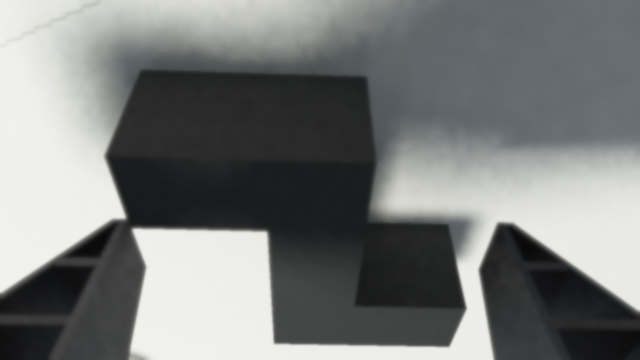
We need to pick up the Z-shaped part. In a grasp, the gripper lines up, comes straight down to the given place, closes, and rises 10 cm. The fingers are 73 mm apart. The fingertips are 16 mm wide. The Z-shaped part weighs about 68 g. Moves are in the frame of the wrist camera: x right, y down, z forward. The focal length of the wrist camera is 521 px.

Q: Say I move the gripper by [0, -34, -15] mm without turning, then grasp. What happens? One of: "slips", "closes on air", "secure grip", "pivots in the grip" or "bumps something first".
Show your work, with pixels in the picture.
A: Open fingertips: [111, 65] and [514, 71]
Their height above the table: 17 mm
Way in: clear.
Between the pads: nothing. They close 4 mm to the side of it.
Answer: closes on air

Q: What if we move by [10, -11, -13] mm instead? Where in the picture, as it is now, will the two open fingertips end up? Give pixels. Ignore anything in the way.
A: [168, 192] and [564, 196]

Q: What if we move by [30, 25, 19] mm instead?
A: [288, 336] and [584, 338]

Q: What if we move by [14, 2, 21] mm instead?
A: [222, 240] and [514, 243]

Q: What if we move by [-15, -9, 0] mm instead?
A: [66, 201] and [416, 205]
